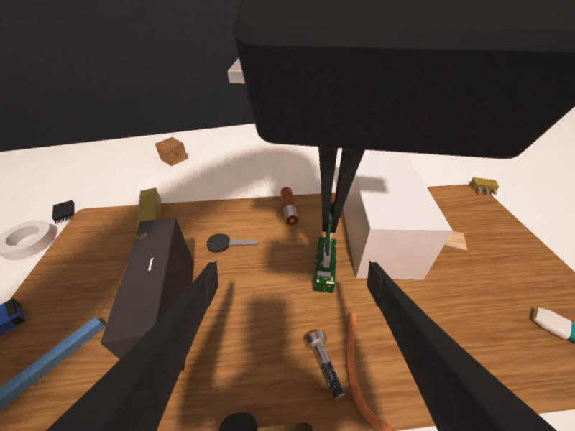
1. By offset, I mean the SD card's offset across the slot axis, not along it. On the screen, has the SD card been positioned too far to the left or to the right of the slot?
It has been positioned too far to the left.

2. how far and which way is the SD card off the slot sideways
1.7 mm left
